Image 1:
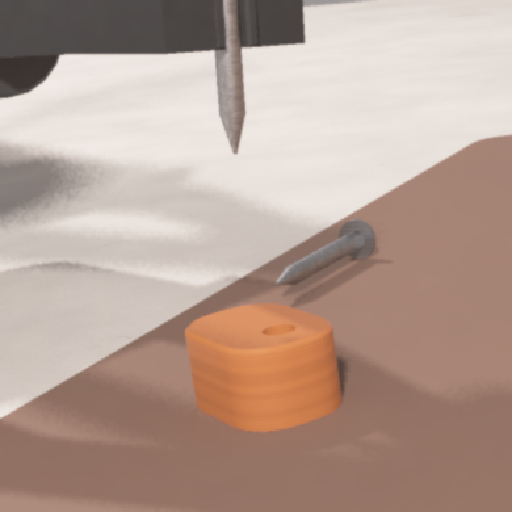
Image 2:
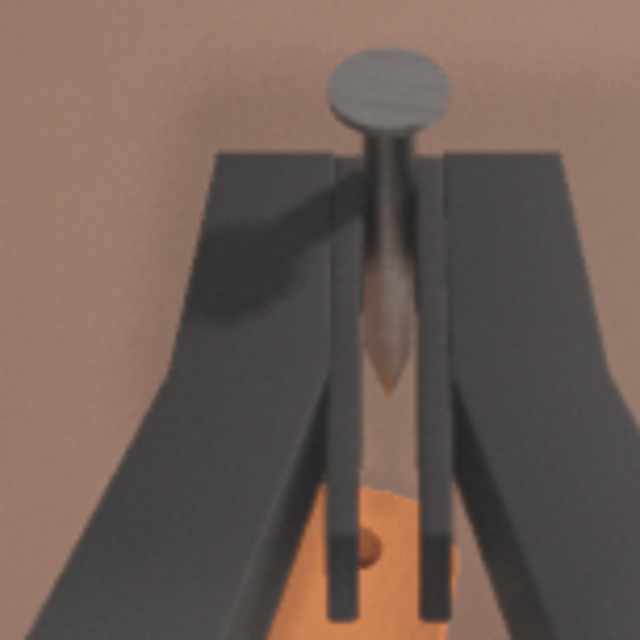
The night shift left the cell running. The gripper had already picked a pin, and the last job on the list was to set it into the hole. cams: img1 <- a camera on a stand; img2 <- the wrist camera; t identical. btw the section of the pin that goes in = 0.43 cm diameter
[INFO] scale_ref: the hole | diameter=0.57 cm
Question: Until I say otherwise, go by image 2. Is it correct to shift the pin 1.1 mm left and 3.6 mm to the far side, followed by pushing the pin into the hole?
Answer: No. Tilt the pin's top 5° right, pivoting on its tip. Then make that move, and push it straight in.
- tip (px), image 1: (235, 153)
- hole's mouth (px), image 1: (278, 329)
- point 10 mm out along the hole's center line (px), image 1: (270, 271)
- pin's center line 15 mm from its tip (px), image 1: (228, 59)
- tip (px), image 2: (388, 393)
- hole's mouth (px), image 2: (355, 547)
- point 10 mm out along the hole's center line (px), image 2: (363, 489)
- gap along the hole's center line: 29.5 mm
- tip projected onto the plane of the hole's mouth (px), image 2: (362, 577)
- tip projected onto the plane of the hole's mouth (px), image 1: (261, 328)
